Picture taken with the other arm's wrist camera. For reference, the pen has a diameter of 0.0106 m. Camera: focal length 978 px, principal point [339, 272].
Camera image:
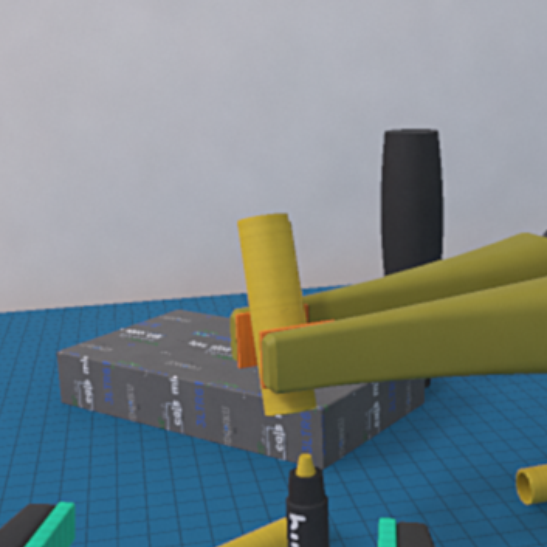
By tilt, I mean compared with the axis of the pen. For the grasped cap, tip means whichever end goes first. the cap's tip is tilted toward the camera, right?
yes
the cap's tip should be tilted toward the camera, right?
no
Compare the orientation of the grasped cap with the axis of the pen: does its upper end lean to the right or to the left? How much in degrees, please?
6° left
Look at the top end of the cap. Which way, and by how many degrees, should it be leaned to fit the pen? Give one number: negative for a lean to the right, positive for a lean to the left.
-6°
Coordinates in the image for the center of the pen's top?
[305, 456]
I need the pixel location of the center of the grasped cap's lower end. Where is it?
[291, 411]
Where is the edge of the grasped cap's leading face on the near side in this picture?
[290, 413]
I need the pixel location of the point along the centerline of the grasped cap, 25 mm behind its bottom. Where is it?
[277, 320]
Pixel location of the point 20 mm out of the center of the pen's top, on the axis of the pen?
[302, 388]
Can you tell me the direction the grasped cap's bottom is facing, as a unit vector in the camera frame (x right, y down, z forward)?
[0.15, 0.99, -0.05]
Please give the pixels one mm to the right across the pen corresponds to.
3.6
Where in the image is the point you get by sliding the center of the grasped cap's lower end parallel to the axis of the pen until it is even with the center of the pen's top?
[293, 458]
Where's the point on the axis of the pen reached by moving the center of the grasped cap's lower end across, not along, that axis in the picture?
[303, 409]
